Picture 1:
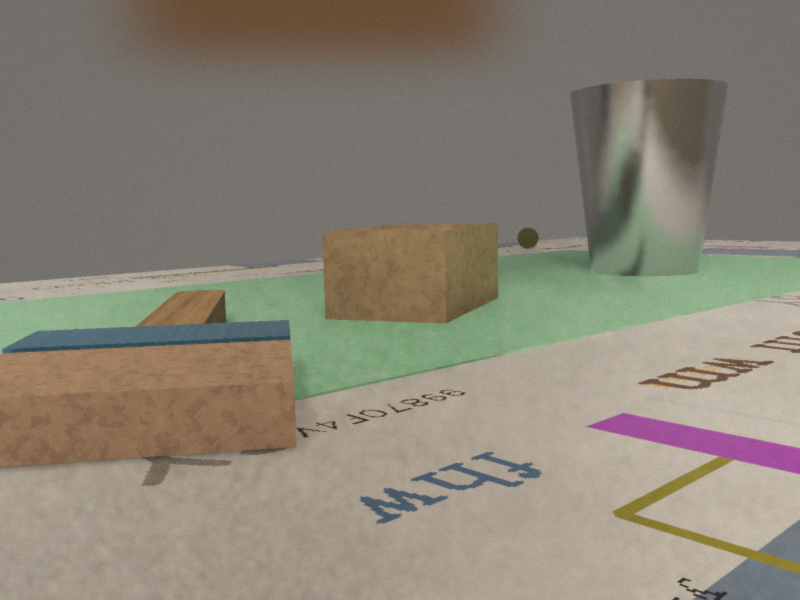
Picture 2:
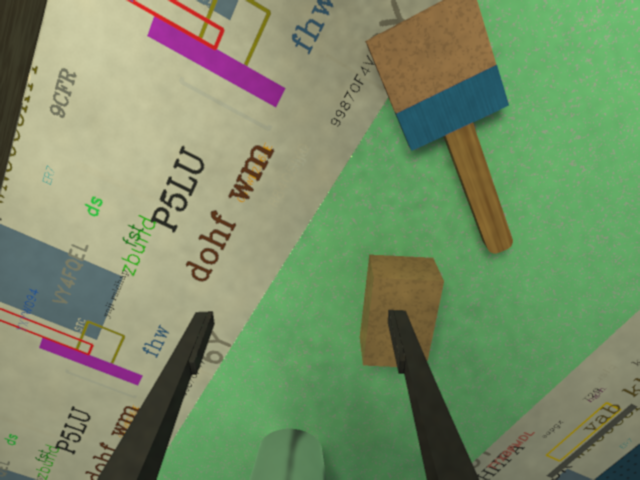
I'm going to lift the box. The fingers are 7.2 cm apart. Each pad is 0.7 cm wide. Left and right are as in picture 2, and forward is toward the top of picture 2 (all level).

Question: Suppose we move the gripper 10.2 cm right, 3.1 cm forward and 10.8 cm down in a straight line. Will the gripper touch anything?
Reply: No
